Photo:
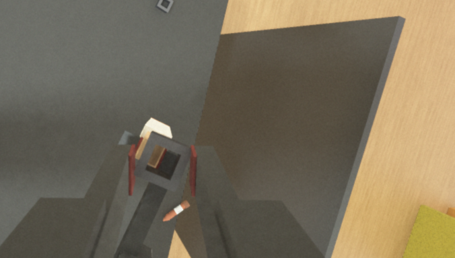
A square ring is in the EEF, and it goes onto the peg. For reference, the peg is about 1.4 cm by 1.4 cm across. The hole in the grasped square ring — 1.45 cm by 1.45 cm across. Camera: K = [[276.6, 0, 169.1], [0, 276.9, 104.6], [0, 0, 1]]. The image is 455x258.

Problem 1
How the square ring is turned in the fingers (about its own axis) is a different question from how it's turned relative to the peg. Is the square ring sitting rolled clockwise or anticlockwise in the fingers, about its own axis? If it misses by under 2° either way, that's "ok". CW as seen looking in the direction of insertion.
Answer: Clockwise
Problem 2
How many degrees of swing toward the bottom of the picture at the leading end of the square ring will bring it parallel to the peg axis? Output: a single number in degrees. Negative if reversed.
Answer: -1
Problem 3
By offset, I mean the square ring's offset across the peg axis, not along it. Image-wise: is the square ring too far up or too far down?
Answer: Too far down
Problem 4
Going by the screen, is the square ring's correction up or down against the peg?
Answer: The correction is up on the screen.
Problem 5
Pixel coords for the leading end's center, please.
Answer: (162, 157)
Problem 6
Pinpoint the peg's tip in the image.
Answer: (149, 152)
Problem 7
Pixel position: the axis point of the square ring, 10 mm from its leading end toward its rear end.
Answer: (163, 160)
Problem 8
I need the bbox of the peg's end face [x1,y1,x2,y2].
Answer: [135, 138, 164, 166]
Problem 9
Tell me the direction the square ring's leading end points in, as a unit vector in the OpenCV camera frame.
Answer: [-0.04, 0.01, 1.00]
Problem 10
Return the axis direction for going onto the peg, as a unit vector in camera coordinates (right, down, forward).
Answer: [-0.02, 0.00, 1.00]
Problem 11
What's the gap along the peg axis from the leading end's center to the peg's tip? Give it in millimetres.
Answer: Hard to tell when looking along the axis: roughly 0 to 6 mm. A look from the side would help.
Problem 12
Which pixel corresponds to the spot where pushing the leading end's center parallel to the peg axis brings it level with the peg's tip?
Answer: (162, 156)
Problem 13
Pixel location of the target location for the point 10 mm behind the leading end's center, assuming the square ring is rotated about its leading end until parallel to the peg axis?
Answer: (162, 161)
